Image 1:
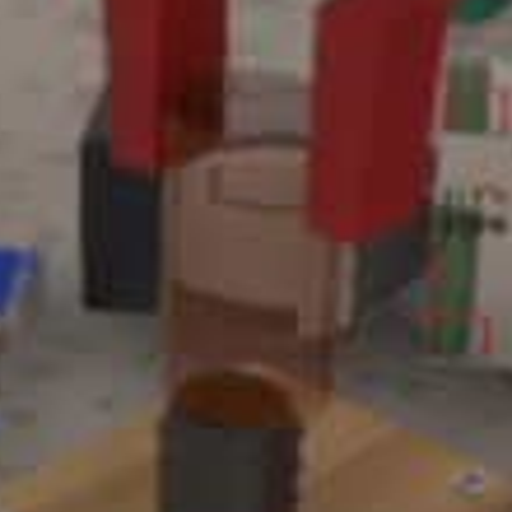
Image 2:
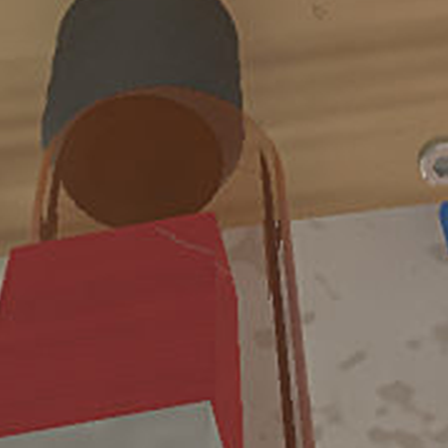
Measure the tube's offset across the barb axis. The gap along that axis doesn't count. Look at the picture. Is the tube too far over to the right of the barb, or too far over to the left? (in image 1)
right

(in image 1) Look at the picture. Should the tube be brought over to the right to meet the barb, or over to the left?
left
